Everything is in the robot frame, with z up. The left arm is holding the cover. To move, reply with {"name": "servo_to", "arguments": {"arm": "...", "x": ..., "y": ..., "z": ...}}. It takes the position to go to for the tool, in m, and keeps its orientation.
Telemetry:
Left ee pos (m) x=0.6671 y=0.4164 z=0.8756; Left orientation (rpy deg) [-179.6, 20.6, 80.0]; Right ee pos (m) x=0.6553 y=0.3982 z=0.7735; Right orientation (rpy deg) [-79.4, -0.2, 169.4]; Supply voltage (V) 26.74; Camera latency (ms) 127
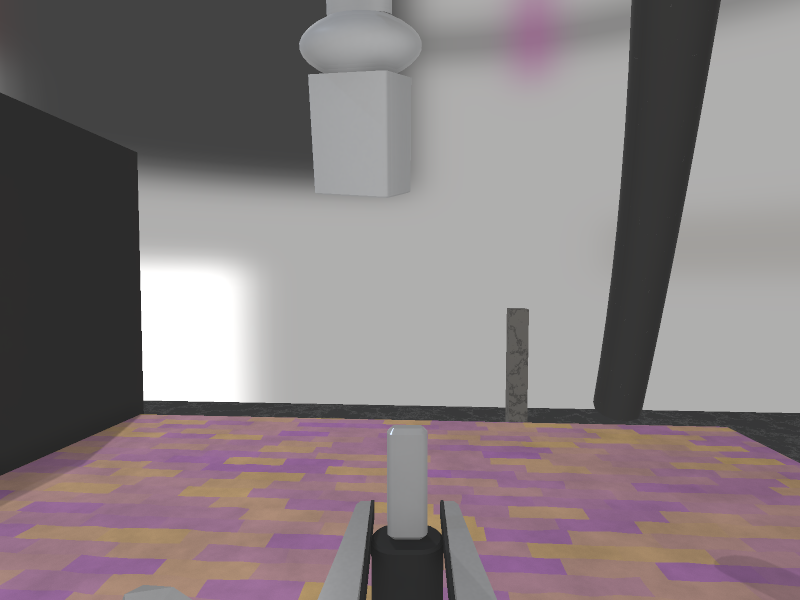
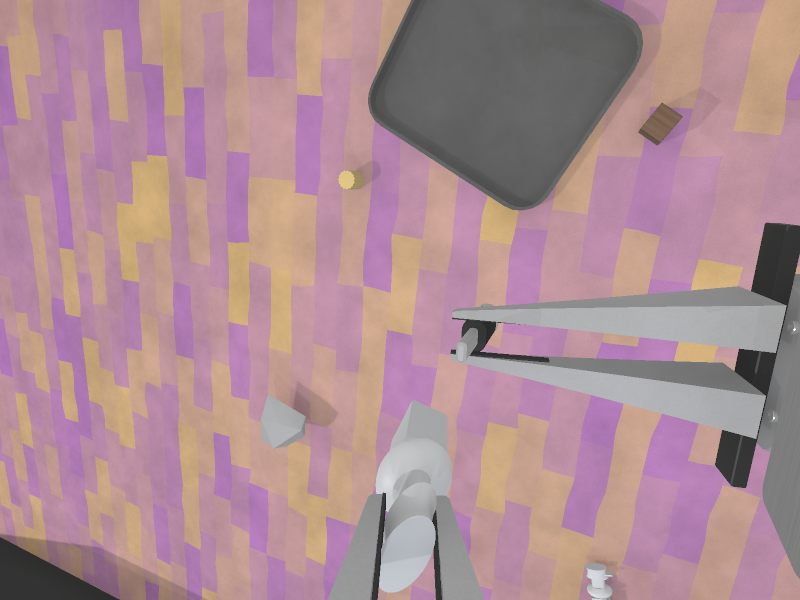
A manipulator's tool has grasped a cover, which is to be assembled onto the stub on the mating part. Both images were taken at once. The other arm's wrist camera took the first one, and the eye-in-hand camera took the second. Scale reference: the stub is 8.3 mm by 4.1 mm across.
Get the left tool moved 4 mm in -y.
{"name": "servo_to", "arguments": {"arm": "left", "x": 0.6671, "y": 0.4124, "z": 0.8756}}
